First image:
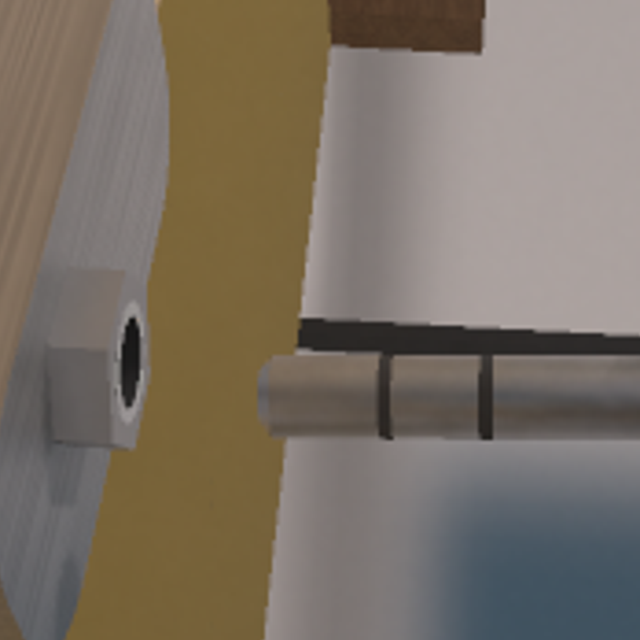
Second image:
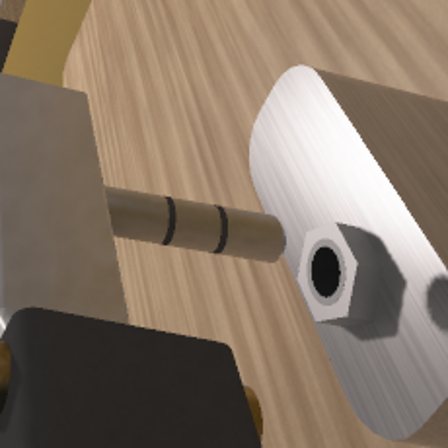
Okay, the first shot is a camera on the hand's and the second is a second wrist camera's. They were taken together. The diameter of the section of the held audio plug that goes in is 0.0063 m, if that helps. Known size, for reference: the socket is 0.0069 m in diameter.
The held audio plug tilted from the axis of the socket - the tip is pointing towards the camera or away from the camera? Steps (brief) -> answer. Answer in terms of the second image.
If it were straight, the held audio plug would be seen about 58° from end-on
It's seen about 61° from end-on
Its rear end leans 61 - 58 = 3° away from the camera, so its tip points towards the camera
=> towards
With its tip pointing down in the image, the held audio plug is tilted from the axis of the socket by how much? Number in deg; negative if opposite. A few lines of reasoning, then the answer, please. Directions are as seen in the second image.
Tip at [278, 239]
20 mm back along its center line: [143, 216]
If it were straight, that would be at [146, 211]
The difference has a component of 5.3 px down in the image
At about 7.68 px/mm, that's 5.3 / 7.68 = 0.7 mm
Its rear end leans asin(0.7 / 20) = 2° that way, so its tip points up in the image
=> -2
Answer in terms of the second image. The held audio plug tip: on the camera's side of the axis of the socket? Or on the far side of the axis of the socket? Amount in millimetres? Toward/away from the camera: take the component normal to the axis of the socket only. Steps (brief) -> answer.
The second image: tip at [278, 239], socket at [325, 271]
The first image: tip at [262, 396], socket at [130, 362]
Let g be the gap along the axis, d the offset away from the second image's camera, and s the offset downward in the second image
s ≈ -2.8 mm
In the second image it looks 6.3 mm out along the axis: 0.82 g + 0.57 d + 0.01 s = 6.3
In the first image it looks 2.0 mm across the axis (down is positive): -0.99 d + 0.13 s = 2.0
Solving: g = 9.4 mm, d = -2.4 mm
=> camera's side, 2.4 mm
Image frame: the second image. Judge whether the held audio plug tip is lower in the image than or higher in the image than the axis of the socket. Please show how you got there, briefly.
Tip at [278, 239], socket at [325, 271]
Gap along the axis ≈ 9.4 mm
Pushed straight in, it lands at [337, 252]
Its miss has a component of 21.2 px up in the image
Scale that way ≈ 7.46 px/mm
Offset = 21.2 / 7.46 = 2.8 mm
=> higher
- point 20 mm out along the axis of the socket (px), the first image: [402, 376]
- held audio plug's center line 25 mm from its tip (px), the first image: [592, 397]
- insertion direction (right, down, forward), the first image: [-1.00, -0.05, -0.03]
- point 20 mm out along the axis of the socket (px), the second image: [198, 245]
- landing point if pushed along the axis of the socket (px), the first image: [138, 390]
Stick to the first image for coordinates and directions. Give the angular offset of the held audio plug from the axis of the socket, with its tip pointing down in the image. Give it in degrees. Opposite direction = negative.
3
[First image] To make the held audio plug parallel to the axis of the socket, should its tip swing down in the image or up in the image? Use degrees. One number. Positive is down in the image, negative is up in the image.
-3
